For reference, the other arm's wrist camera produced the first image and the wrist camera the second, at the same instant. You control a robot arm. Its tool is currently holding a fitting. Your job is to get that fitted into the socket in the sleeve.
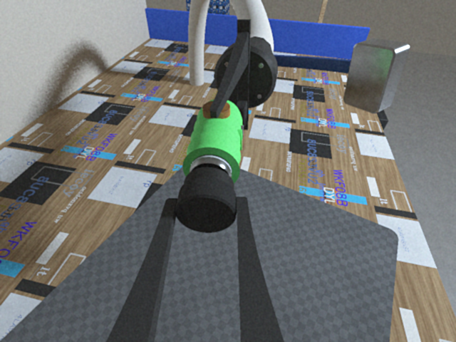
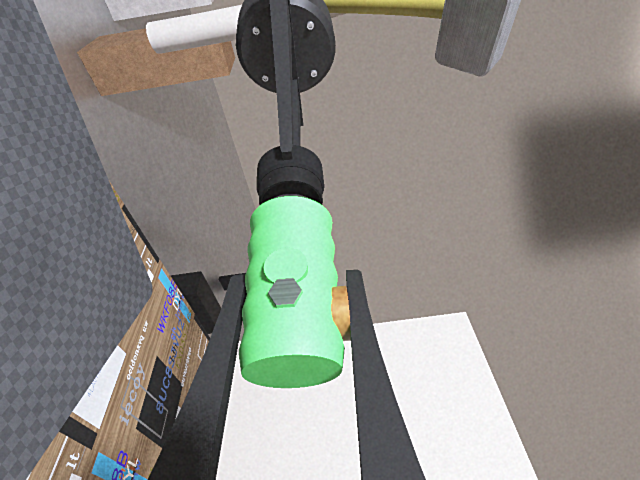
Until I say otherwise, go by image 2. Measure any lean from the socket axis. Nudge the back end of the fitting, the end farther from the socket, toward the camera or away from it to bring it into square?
Away from it
